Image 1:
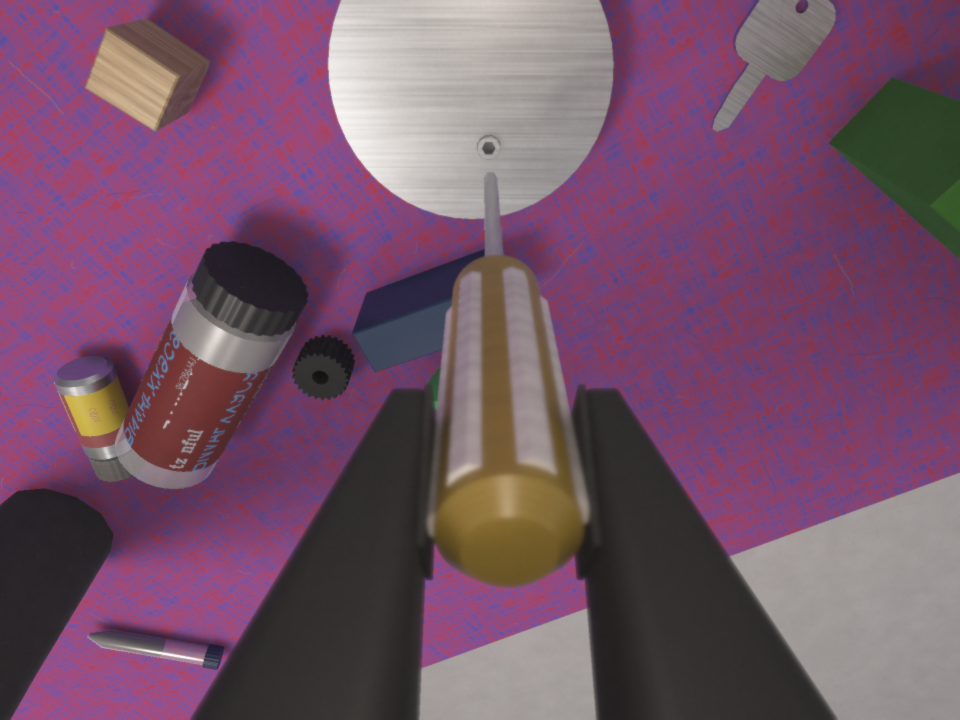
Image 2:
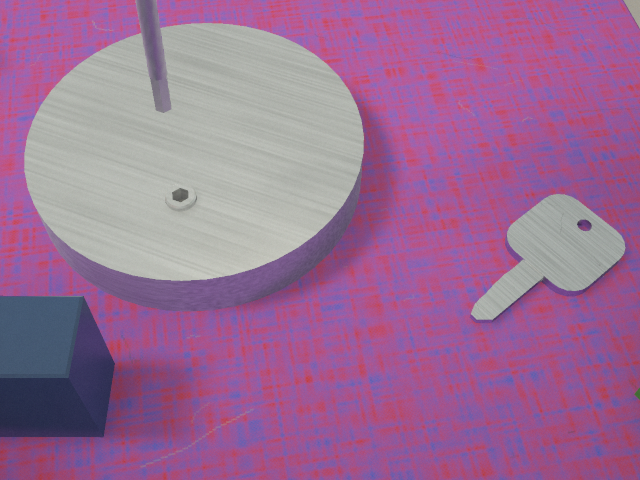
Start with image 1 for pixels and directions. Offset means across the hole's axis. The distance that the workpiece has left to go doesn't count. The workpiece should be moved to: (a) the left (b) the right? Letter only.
a
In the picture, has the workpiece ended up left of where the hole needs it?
No
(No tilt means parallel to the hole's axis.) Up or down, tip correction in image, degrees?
Up 2°
